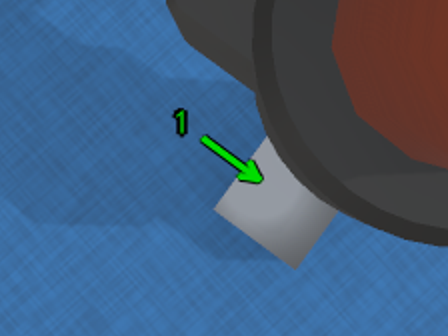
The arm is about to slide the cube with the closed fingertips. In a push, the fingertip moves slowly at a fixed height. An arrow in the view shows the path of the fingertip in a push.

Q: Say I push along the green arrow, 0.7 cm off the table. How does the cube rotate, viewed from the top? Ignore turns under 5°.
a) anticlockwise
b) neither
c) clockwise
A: b
